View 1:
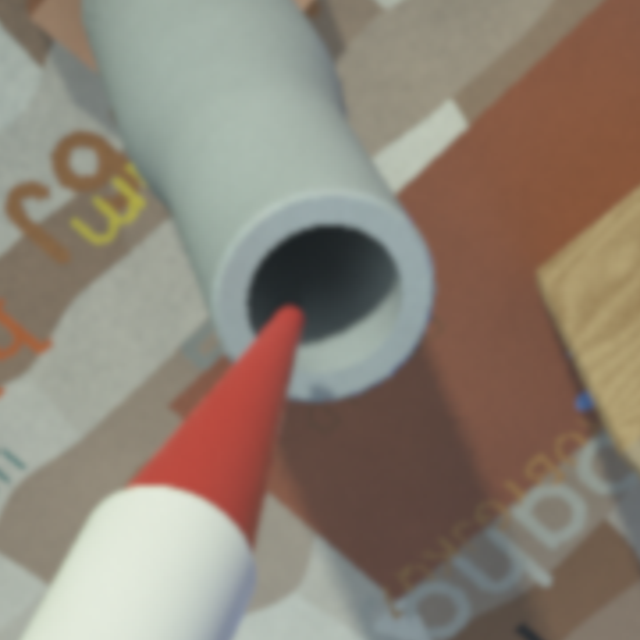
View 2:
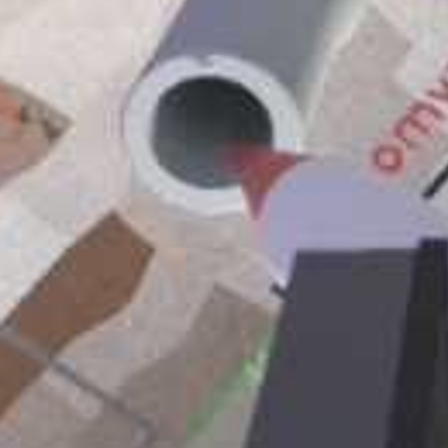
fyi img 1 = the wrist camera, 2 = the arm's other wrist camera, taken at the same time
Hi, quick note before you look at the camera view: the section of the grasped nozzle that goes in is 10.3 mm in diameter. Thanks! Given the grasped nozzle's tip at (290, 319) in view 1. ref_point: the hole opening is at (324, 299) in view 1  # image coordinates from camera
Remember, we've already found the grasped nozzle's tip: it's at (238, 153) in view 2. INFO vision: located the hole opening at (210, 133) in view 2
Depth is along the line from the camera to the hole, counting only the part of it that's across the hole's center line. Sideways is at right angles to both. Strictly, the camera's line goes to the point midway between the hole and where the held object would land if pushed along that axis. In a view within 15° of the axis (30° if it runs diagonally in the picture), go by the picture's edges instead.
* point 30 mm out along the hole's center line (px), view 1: (406, 464)
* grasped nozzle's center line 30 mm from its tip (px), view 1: (174, 550)
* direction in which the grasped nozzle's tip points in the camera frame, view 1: [0.31, -0.59, 0.74]
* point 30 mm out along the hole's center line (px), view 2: (144, 274)
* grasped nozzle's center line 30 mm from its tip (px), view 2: (325, 221)
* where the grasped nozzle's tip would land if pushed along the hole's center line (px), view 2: (246, 134)
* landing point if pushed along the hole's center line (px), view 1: (280, 296)
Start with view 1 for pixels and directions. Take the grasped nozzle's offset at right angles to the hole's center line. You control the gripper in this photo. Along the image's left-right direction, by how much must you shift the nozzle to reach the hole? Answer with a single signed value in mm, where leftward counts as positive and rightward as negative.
-2.9 mm
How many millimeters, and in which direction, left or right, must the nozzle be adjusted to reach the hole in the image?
2.9 mm, right
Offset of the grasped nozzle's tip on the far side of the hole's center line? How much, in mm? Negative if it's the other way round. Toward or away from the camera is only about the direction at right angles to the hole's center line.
-1.8
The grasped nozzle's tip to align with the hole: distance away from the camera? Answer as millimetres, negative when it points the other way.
+1.8
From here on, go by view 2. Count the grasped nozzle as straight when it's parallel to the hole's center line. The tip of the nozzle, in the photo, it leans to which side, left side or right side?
left
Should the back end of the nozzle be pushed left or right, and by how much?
Left, 16°
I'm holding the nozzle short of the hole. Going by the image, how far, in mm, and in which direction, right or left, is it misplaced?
3.2 mm, right
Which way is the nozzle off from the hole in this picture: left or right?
right
